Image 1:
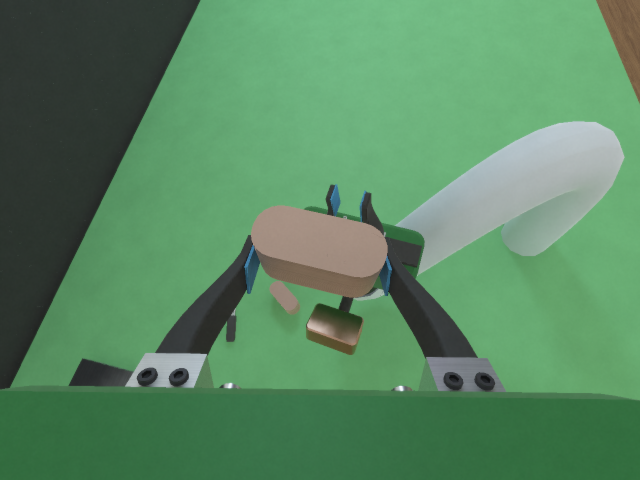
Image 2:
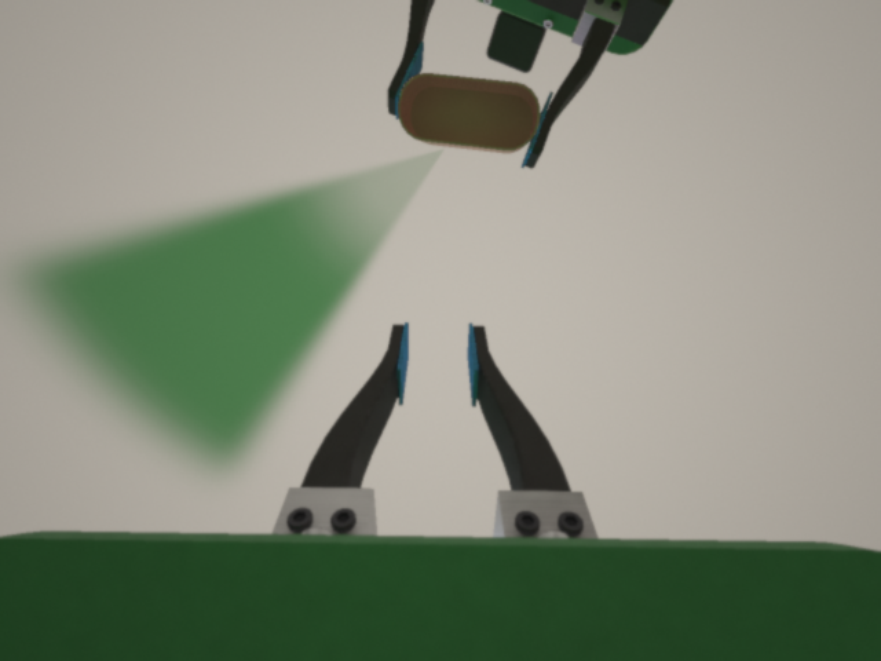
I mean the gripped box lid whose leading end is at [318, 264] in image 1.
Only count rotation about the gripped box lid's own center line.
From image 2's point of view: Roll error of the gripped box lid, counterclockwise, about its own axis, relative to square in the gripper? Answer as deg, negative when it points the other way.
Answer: 13
